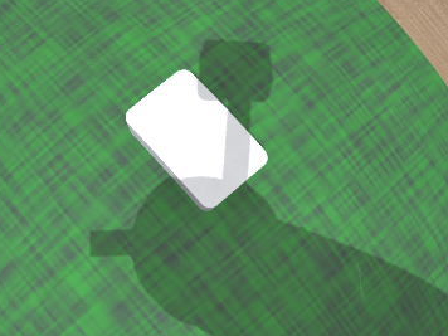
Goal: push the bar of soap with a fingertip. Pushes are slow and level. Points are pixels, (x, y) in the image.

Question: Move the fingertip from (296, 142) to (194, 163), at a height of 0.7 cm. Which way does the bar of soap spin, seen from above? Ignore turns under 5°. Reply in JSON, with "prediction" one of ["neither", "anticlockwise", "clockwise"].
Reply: {"prediction": "clockwise"}
